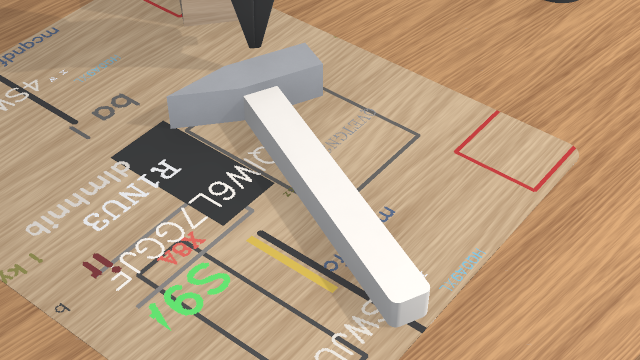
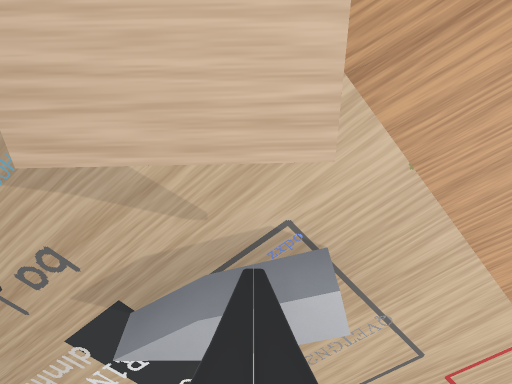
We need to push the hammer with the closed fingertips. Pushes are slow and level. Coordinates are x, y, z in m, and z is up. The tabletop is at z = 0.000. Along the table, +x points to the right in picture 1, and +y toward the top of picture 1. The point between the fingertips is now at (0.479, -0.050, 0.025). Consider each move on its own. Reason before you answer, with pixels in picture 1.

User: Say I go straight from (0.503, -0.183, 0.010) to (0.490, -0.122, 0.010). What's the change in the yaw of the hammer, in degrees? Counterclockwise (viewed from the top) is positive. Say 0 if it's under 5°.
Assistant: Center of mass: (264, 96)
Path: (282, 182) to (266, 123)
Looking along the push, its line passes 0.003 m left of the center of mass.
The fingertip meets that side 75° from head-on, so it slides along it, and the force ends up right of the center of mass.
That turns it counterclockwise.
Answer: 16

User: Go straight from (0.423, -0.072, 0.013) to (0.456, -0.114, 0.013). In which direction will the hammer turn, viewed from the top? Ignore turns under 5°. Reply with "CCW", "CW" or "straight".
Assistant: Center of mass: (264, 96)
Path: (179, 77) to (219, 113)
Looking along the push, its line passes 0.035 m right of the center of mass.
Pushing on the right turns it counterclockwise.
Answer: CCW

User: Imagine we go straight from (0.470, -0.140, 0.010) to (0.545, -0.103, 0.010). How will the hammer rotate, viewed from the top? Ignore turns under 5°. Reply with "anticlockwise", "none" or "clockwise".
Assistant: Center of mass: (264, 96)
Path: (237, 140) to (342, 107)
Looking along the push, its line passes 0.031 m right of the center of mass.
Pushing on the right turns it counterclockwise.
Answer: anticlockwise

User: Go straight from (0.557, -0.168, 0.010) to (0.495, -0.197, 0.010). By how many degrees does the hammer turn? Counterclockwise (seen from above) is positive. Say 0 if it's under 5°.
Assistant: Center of mass: (264, 96)
Path: (362, 167) to (268, 196)
Looking along the push, its line passes 0.094 m left of the center of mass.
Pushing on the left turns it clockwise.
Answer: -28

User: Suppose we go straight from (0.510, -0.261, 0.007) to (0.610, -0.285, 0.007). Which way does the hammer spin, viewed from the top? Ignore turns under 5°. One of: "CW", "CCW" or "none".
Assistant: Center of mass: (264, 96)
Path: (289, 273) to (457, 304)
Looking along the push, its line passes 0.154 m right of the center of mass.
Pushing on the right turns it counterclockwise.
Answer: CCW

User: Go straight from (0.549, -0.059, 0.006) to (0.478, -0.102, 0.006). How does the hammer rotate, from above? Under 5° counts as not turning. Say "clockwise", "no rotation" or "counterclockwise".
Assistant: Center of mass: (264, 96)
Path: (347, 74) to (250, 110)
Looking along the push, its line passes 0.001 m right of the center of mass.
That leaves almost no lever to turn it.
Answer: no rotation

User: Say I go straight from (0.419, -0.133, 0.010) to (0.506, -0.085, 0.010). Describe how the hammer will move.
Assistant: Center of mass: (264, 96)
Path: (164, 133) to (289, 91)
Looking along the push, its line passes 0.002 m left of the center of mass.
That leaves almost no lever to turn it.
Answer: It slides along with almost no turn.

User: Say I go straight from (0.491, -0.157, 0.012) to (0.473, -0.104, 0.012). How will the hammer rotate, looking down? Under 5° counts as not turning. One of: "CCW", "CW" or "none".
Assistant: Center of mass: (264, 96)
Path: (265, 154) to (244, 105)
Looking along the push, its line passes 0.016 m left of the center of mass.
The fingertip meets that side 81° from head-on, so it slides along it, and the force ends up near the center of mass.
Answer: none
